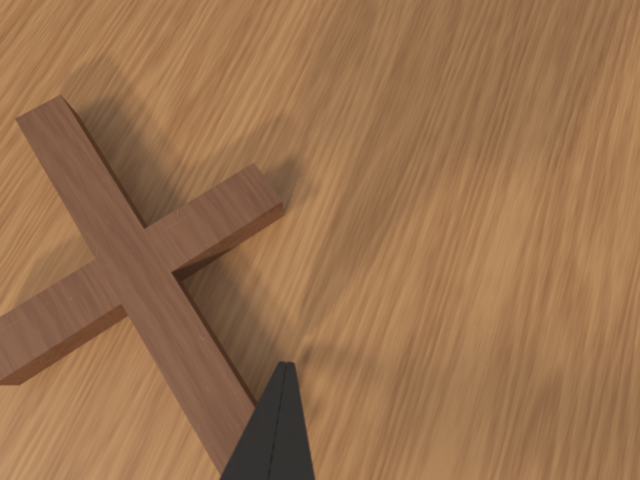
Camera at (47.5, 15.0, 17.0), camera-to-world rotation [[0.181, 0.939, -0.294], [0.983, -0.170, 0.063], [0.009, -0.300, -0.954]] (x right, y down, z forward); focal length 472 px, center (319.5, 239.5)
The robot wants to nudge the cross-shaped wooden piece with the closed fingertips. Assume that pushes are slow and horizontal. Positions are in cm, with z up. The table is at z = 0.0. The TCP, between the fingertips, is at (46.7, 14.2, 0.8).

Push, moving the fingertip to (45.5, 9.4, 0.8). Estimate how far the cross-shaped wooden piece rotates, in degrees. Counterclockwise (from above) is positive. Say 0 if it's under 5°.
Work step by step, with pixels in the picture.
The push goes from (286, 367) to (138, 357).
In the picture, it goes mostly left.
The center of mass is at (140, 270).
The push's line passes below the center of mass.
Pushing left, below the center of mass, turns it clockwise.
Answer: -25
